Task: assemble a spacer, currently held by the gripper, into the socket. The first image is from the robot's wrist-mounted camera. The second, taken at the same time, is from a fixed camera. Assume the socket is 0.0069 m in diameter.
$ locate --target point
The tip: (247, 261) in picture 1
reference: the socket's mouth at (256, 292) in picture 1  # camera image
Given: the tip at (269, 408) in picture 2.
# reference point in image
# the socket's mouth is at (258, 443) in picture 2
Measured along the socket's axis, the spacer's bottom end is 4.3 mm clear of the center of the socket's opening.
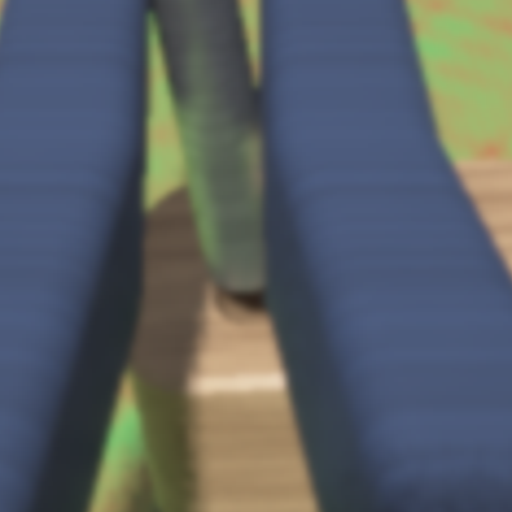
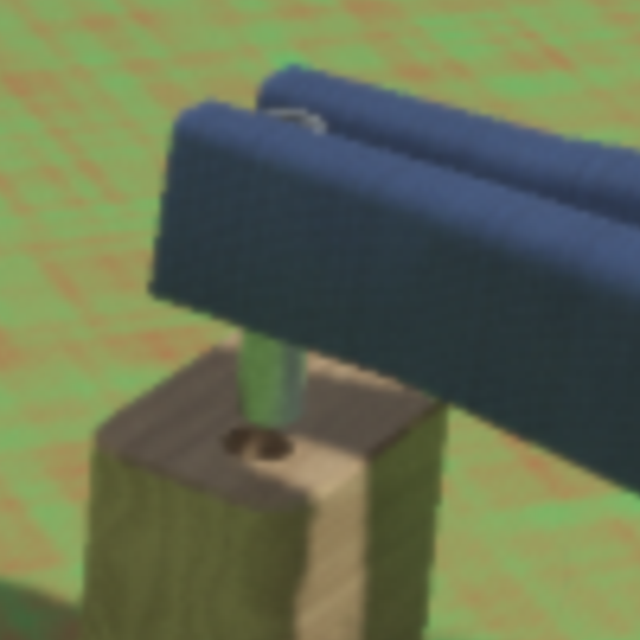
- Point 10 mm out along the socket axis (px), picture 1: (239, 198)
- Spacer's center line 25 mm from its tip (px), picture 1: (196, 9)
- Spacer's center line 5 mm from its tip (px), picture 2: (273, 363)
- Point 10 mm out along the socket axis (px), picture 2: (266, 352)
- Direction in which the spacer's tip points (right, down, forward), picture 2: [-0.05, 0.91, 0.40]
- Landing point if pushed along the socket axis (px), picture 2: (266, 447)
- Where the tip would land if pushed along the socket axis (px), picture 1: (255, 301)
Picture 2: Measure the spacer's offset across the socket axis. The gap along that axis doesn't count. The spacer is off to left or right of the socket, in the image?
Right
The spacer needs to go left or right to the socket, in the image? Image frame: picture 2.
Left
